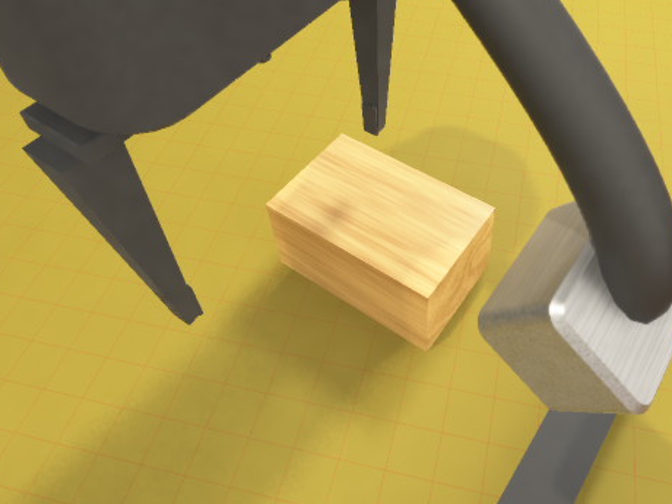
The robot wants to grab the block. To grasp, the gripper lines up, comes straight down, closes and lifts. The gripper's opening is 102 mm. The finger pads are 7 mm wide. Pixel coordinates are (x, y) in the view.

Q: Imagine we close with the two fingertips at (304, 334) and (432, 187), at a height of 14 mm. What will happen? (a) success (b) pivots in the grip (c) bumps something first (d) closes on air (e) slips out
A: a
